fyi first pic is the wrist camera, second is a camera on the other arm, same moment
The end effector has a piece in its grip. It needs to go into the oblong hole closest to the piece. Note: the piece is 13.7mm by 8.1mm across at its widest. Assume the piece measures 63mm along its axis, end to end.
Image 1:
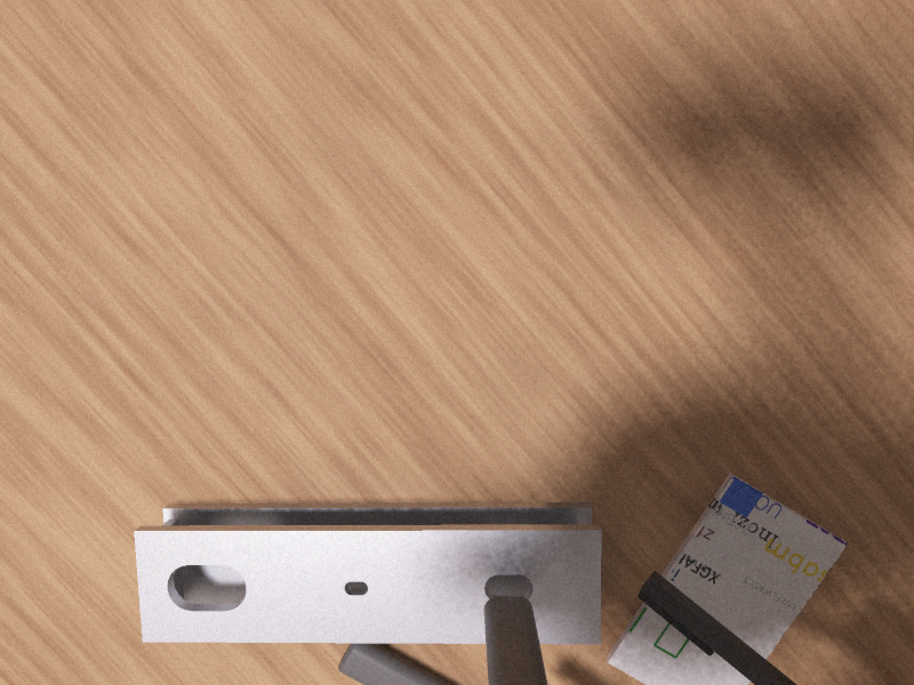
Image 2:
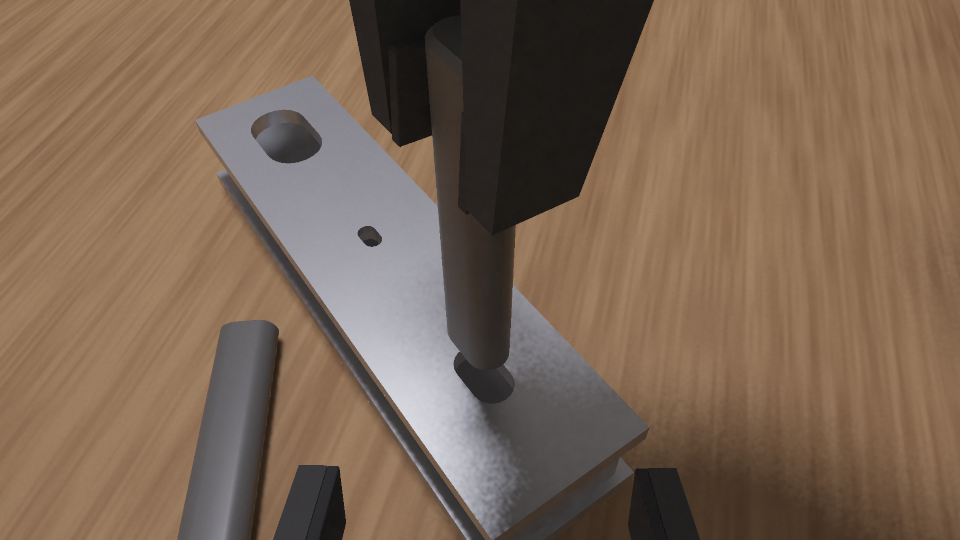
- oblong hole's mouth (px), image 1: [508, 588]
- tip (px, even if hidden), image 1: [508, 608]
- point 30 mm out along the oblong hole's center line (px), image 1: [512, 643]
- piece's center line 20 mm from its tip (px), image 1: [513, 648]
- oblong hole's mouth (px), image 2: [483, 373]
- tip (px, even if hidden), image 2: [478, 342]
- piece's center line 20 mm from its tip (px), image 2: [476, 275]
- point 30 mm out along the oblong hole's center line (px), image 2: [480, 273]
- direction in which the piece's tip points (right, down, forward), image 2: [0.01, 0.62, 0.78]
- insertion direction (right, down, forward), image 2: [0.02, 0.65, 0.76]
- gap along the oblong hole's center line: 10.4 mm
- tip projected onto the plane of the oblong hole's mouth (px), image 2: [479, 373]
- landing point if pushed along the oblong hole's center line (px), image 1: [507, 591]
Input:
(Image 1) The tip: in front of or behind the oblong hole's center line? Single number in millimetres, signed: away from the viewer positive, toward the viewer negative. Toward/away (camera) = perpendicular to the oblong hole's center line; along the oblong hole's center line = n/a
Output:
0.7
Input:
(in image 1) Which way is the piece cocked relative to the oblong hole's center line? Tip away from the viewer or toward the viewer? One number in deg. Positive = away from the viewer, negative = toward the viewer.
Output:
-1
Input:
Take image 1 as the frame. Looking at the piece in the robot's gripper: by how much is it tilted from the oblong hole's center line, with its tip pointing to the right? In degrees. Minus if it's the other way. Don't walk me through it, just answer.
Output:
-2
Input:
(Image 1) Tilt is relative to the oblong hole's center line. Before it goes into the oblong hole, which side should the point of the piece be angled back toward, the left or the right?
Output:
It should be angled back toward the right.
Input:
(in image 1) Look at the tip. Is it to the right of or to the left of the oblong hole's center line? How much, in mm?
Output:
left, 0.5 mm
